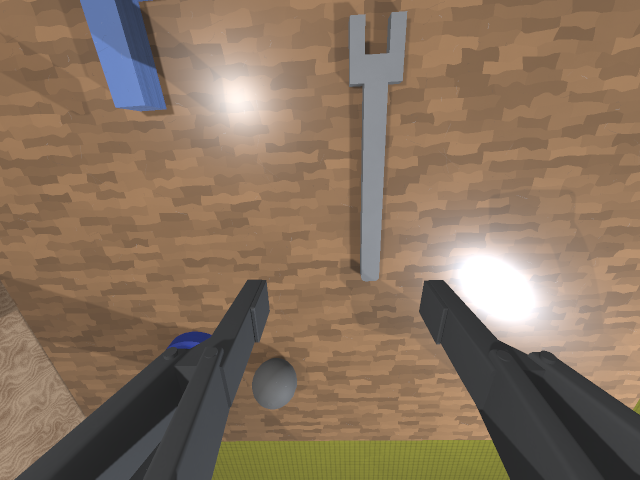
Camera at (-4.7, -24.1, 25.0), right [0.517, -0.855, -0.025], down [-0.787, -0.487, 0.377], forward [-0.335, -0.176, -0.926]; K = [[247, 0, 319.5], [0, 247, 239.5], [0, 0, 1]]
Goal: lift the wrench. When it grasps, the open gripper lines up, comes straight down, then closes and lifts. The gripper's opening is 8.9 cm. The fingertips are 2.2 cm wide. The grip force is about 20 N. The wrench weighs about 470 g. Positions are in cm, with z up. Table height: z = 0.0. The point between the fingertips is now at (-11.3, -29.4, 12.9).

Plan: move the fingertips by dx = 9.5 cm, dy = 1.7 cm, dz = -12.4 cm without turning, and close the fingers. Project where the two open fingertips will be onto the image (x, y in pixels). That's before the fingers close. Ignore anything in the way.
(328, 133) and (427, 132)

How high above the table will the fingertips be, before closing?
0.5 cm

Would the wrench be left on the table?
No

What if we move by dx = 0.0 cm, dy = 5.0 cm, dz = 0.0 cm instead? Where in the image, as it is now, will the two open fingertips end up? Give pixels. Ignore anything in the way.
(188, 255) and (349, 255)

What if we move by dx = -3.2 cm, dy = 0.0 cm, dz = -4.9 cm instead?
(264, 288) and (373, 288)

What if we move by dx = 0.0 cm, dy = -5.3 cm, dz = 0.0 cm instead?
(344, 333) and (488, 334)

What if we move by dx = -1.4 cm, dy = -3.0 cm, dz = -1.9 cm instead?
(304, 313) and (432, 314)

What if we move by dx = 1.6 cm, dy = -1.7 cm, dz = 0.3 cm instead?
(306, 291) and (465, 292)

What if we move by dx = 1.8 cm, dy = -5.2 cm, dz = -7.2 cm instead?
(348, 259) and (452, 259)

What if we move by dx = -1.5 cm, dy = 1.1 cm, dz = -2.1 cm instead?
(250, 286) and (381, 286)

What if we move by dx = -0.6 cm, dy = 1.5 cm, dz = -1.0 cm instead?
(246, 281) and (390, 282)
